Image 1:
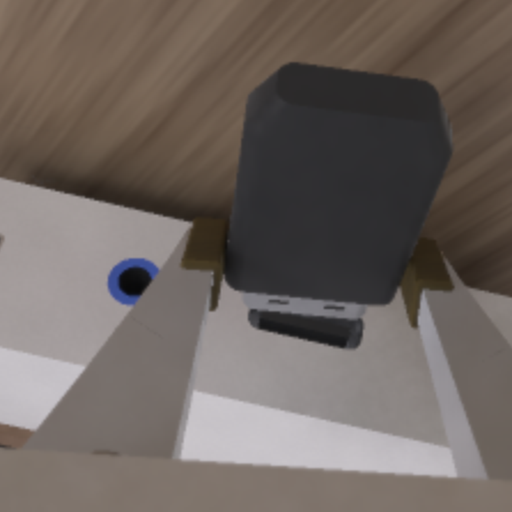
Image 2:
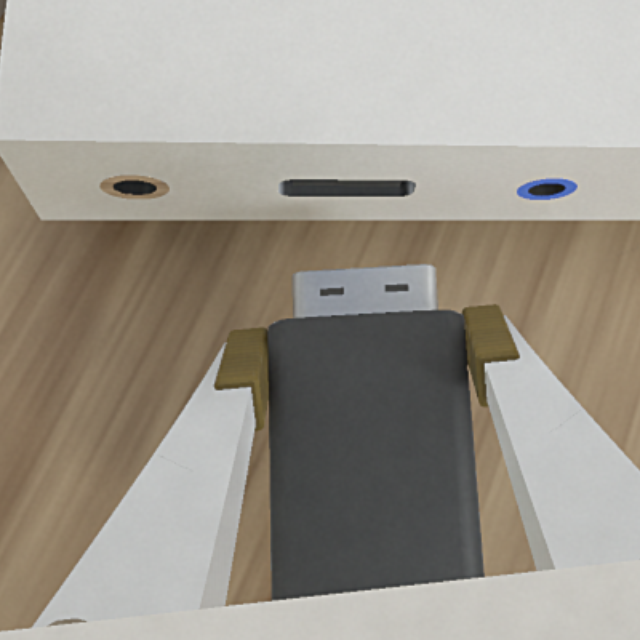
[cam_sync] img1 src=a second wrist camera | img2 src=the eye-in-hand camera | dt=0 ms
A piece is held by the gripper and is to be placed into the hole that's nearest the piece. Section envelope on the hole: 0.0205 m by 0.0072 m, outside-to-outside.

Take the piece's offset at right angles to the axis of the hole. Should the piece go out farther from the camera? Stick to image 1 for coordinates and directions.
Yes
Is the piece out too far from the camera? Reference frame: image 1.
No
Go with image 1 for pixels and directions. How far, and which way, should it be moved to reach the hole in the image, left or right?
1.5 mm right
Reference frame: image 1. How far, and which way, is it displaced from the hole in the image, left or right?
1.5 mm left
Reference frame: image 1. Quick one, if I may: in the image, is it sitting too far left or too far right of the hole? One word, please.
left
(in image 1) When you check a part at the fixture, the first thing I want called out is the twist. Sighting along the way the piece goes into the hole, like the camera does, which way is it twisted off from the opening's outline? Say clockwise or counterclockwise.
counterclockwise
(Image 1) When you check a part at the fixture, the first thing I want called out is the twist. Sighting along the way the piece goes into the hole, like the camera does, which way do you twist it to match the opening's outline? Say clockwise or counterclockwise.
clockwise
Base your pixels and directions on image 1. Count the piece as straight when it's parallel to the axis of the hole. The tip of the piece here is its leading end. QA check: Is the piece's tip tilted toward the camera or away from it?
The tip is tilted 2° toward the camera.
